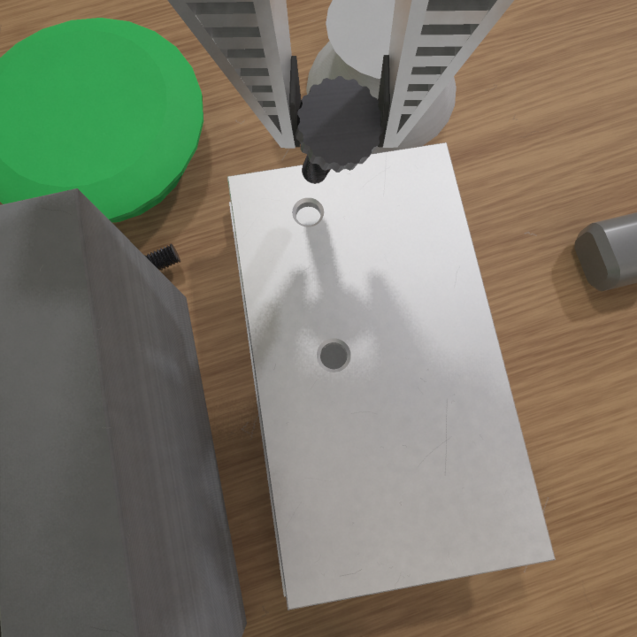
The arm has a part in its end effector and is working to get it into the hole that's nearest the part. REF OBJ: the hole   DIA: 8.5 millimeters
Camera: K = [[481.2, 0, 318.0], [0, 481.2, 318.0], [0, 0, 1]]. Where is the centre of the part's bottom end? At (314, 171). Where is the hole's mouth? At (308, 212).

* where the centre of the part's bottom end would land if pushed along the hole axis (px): (314, 198)
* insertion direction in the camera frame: [0.00, 0.23, 0.97]

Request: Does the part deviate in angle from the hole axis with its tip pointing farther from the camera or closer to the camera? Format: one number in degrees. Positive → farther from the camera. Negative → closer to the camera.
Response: 15.9

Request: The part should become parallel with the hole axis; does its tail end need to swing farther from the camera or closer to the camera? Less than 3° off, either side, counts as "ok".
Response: farther
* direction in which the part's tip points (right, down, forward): [-0.15, -0.04, 0.99]
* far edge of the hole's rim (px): (307, 200)
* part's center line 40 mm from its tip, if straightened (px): (311, 75)

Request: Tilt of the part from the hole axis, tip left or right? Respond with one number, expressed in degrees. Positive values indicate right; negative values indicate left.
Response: -8.3

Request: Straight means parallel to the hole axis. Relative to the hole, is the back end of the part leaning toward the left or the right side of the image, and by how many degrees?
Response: Toward the right side, 8.3 degrees

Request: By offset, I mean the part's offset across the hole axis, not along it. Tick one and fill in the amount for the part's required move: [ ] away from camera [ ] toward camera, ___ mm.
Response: Toward camera, 4.8 mm

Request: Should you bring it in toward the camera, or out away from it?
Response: In toward the camera
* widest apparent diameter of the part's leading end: 26 px
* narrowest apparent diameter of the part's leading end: 25 px
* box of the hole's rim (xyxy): [295, 200, 320, 223]

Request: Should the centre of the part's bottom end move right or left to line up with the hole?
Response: left

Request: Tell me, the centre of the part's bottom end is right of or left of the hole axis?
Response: right
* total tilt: 17.9°
